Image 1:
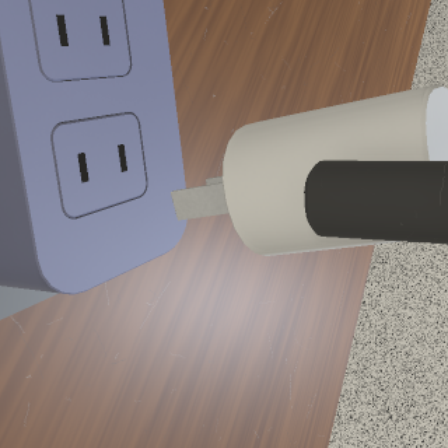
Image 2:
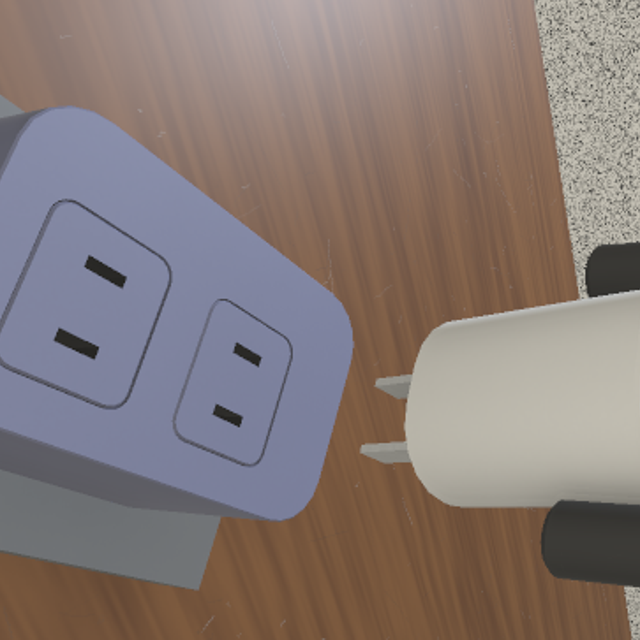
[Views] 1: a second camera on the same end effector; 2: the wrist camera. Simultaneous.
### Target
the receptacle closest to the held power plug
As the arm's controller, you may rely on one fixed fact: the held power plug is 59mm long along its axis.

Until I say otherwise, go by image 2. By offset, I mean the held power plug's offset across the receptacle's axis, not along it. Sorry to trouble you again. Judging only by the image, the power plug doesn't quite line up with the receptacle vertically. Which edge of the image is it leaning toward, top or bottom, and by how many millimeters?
Bottom, 6.4 mm
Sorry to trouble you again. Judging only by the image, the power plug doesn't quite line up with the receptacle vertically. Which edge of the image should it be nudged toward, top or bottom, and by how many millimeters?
Top, 6.4 mm
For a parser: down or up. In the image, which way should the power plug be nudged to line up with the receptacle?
up
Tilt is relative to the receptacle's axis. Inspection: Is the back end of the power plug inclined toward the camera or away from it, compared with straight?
The back end is inclined 8° toward the camera.
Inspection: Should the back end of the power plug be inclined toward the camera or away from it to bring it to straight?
The back end should be inclined 8° away from the camera.
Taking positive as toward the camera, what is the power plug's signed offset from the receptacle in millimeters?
-5.2 mm
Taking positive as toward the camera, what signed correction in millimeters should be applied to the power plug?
+5.2 mm
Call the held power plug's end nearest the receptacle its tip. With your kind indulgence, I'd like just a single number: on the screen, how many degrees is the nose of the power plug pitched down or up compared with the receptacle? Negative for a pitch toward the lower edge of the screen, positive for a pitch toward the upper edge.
-5°
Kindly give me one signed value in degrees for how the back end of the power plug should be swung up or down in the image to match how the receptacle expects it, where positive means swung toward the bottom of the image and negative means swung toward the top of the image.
+5°
